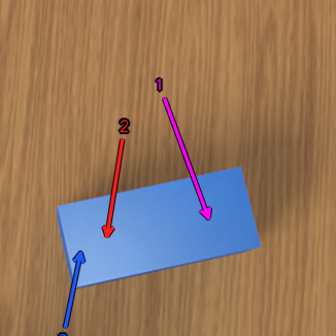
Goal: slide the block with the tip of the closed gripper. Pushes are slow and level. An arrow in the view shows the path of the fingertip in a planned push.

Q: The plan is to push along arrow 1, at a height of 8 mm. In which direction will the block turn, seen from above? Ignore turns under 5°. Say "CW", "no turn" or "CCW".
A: CW
